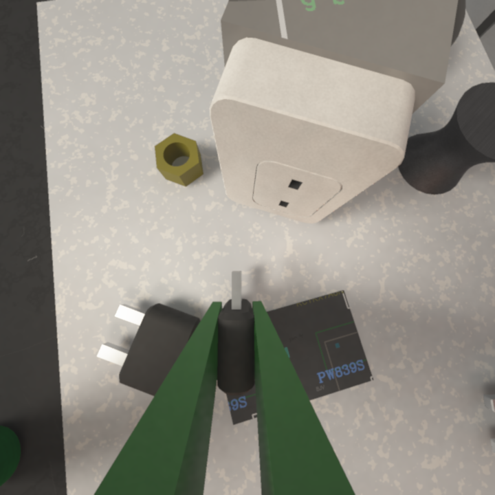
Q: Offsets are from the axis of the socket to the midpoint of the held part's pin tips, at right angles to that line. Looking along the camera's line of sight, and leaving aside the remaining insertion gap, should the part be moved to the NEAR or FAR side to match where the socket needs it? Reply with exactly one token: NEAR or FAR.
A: NEAR
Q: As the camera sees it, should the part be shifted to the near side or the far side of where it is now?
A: the near side
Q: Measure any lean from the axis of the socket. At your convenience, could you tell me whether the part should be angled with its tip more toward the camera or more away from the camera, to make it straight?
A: Away
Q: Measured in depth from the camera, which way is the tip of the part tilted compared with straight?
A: Toward the camera
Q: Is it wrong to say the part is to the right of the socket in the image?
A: Yes
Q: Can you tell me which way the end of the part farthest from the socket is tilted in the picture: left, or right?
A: Right
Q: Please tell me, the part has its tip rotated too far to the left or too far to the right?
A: Too far to the left.
